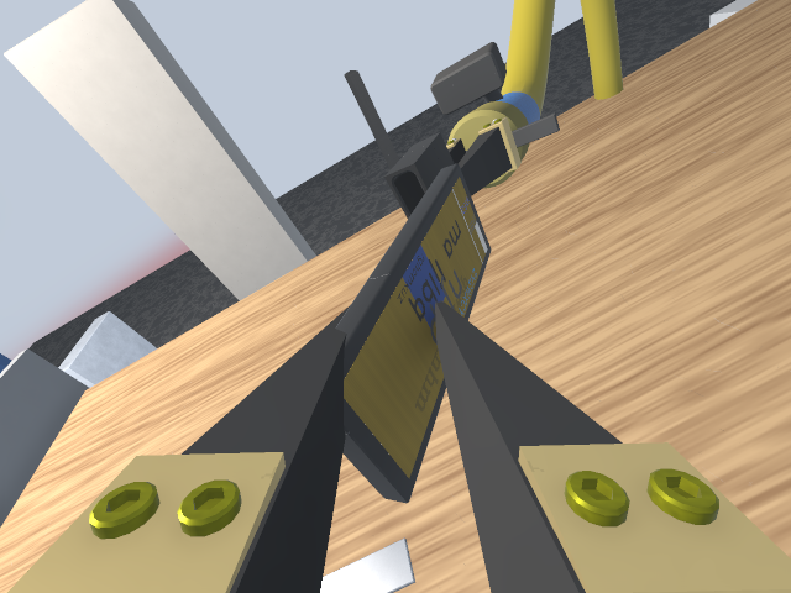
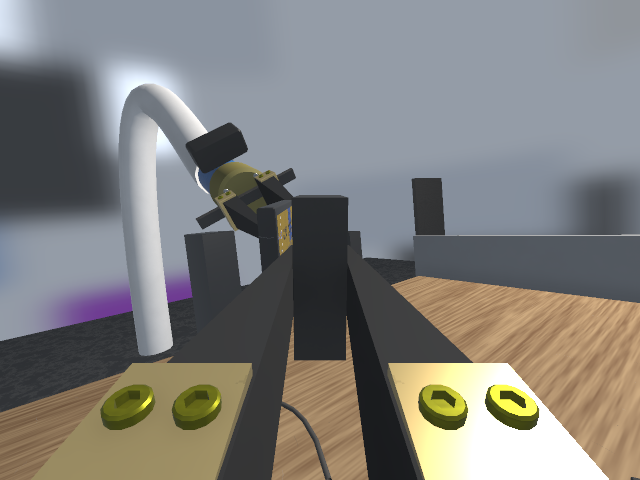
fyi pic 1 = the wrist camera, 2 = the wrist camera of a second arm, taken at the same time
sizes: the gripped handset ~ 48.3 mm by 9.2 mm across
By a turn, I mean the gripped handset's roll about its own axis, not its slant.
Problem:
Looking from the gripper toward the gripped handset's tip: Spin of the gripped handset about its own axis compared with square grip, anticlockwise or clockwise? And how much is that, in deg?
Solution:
Anticlockwise, 26.6°

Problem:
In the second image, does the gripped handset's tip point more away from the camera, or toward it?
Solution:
Toward

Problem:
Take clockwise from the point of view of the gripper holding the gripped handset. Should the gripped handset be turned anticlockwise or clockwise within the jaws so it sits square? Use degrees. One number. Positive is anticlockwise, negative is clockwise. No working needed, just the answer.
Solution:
-26.6

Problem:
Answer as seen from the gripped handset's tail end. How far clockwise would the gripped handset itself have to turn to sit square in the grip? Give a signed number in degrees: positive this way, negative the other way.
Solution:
26.6
